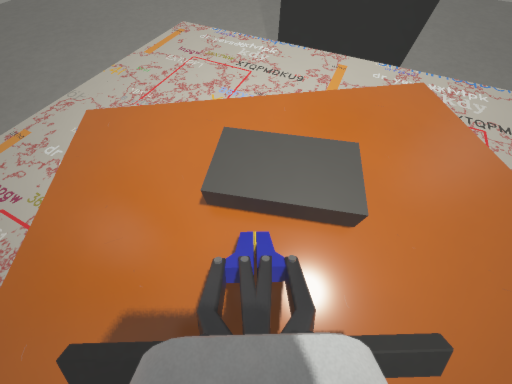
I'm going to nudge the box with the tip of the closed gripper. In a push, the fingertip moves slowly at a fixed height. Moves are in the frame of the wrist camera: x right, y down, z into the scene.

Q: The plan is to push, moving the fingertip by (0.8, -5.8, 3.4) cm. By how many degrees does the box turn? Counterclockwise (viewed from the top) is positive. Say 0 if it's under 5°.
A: -21

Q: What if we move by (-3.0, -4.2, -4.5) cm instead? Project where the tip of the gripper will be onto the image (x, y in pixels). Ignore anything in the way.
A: (195, 177)

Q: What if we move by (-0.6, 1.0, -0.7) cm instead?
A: (246, 253)
